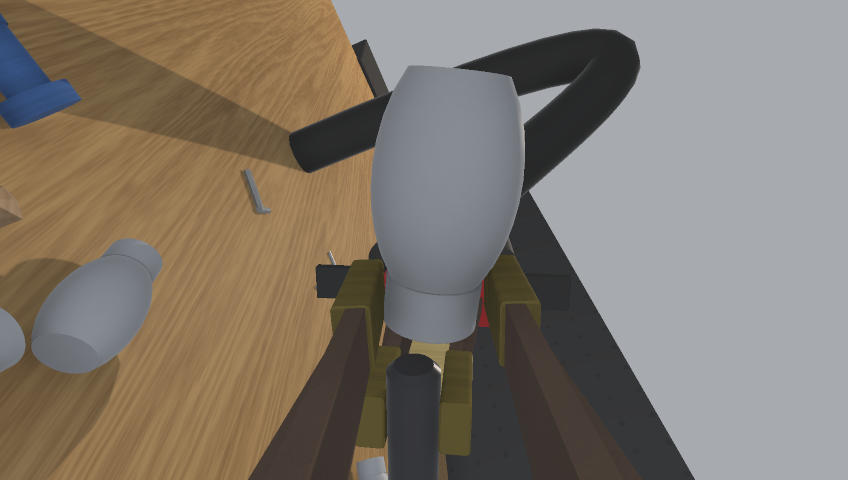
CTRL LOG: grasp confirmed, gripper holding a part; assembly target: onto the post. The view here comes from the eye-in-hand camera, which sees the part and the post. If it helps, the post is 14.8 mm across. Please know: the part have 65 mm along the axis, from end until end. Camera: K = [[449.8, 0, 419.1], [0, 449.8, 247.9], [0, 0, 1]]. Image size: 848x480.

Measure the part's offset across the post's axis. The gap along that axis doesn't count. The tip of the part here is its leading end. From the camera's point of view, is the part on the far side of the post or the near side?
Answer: The far side

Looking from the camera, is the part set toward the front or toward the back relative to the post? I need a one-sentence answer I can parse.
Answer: It is set toward the back.

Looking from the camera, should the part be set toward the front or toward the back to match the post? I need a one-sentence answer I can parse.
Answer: It should be set toward the front.

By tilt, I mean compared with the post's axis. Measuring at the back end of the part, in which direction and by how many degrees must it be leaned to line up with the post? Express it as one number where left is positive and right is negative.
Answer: +6°

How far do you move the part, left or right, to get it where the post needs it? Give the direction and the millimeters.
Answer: 4 mm left

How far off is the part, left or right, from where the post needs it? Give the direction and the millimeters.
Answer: 4 mm right

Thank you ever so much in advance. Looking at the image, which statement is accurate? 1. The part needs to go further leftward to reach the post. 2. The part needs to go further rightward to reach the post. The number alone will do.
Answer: 1
